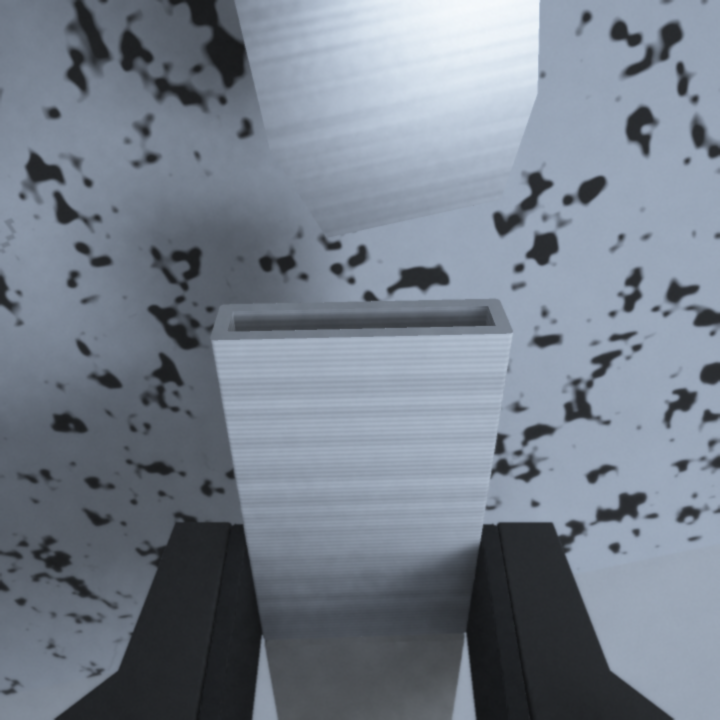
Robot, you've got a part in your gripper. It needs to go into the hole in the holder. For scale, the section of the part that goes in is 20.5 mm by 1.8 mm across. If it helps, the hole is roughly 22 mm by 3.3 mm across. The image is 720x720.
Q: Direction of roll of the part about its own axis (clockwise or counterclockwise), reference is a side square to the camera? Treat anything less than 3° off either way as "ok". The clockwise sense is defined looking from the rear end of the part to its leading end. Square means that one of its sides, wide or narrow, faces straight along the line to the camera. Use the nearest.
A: Counterclockwise
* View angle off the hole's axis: 59°
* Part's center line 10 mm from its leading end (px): (399, 89)

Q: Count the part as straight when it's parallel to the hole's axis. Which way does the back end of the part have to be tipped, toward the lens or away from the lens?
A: Away from the lens

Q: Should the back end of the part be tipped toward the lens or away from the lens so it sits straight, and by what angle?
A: Away from the lens, 2°

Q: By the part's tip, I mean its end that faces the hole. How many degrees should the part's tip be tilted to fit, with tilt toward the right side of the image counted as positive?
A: -8°
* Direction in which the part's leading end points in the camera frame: [0.15, 0.79, 0.60]
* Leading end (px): (413, 216)
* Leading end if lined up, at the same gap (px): (360, 238)

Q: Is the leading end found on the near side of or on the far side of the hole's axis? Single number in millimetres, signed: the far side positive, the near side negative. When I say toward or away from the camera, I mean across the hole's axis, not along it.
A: 4.4

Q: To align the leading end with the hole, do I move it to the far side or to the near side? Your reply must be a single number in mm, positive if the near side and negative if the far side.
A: 4.4
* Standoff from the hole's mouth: 7.2 mm
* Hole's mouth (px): (361, 318)
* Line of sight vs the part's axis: 66°
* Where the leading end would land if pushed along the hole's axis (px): (410, 293)
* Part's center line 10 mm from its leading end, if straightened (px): (418, 87)

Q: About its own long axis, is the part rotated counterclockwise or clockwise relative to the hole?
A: Counterclockwise

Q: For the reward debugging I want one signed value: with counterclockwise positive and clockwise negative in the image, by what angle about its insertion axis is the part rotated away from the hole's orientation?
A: 9°
